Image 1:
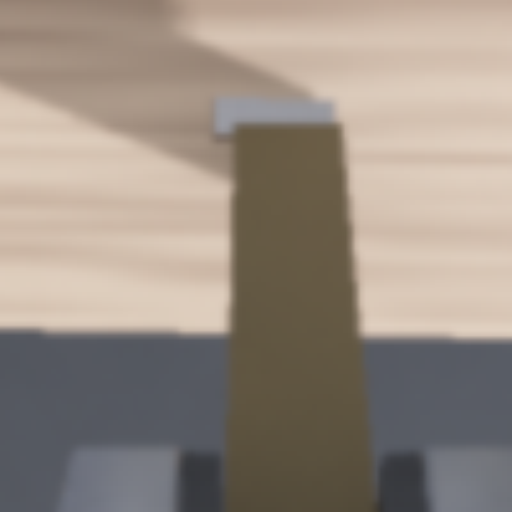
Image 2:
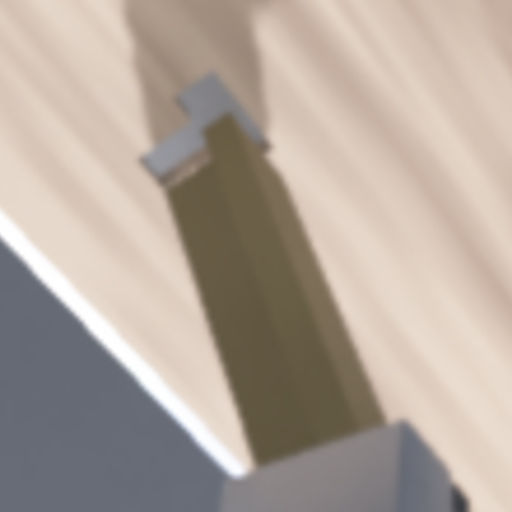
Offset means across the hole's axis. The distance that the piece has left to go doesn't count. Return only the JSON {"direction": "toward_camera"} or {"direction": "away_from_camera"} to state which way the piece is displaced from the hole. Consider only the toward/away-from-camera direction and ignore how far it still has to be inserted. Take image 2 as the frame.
{"direction": "away_from_camera"}
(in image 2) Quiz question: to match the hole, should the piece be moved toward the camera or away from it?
Toward it
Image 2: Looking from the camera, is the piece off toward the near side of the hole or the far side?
Far side
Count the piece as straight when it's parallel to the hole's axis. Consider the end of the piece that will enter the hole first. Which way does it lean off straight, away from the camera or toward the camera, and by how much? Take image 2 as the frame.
Toward the camera, 2.3°
